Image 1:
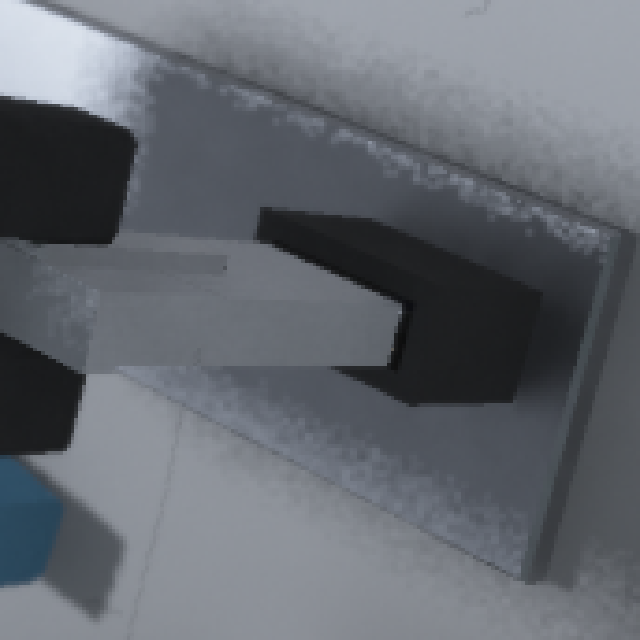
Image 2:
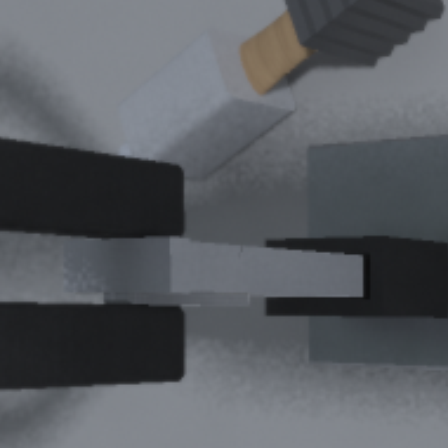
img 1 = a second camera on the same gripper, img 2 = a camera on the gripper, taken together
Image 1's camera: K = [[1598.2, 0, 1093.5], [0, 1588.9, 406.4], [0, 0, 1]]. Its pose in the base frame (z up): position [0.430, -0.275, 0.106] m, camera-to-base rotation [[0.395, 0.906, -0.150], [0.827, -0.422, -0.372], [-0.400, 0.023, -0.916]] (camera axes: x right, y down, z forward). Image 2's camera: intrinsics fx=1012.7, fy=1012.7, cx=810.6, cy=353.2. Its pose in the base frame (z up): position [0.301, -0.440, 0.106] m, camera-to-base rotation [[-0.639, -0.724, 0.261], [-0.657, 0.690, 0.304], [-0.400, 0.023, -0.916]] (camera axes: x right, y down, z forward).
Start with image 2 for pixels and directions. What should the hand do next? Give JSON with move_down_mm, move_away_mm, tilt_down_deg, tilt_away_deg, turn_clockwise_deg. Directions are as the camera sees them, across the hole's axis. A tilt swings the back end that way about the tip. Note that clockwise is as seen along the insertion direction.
{"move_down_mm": 0.0, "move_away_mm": 0.0, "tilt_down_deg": 0, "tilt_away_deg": 0, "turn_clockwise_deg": 0}
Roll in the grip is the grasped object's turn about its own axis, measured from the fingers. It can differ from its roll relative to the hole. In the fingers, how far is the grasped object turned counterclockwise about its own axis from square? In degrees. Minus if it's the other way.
0
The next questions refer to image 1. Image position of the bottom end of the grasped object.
(328, 304)
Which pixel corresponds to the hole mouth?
(334, 304)
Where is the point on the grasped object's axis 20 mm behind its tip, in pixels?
(77, 293)
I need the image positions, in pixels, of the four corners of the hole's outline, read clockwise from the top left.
(272, 239), (415, 302), (397, 372), (257, 305)
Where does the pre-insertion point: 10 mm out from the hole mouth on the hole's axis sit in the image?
(219, 299)
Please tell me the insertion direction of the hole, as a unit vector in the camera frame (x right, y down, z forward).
[0.40, -0.02, 0.92]
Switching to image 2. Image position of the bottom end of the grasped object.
(318, 276)
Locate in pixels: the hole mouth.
(322, 277)
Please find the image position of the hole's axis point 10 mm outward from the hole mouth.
(249, 273)
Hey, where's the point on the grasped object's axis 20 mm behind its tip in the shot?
(159, 268)
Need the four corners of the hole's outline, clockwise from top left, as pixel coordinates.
(276, 255), (370, 253), (370, 300), (276, 299)
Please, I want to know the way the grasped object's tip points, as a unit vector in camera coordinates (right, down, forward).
[0.40, -0.02, 0.92]
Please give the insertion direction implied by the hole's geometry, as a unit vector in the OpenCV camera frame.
[0.40, -0.02, 0.92]
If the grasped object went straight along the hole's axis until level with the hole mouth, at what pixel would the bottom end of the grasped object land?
(322, 277)
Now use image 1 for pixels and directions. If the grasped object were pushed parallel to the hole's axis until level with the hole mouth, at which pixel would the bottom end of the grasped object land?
(334, 304)
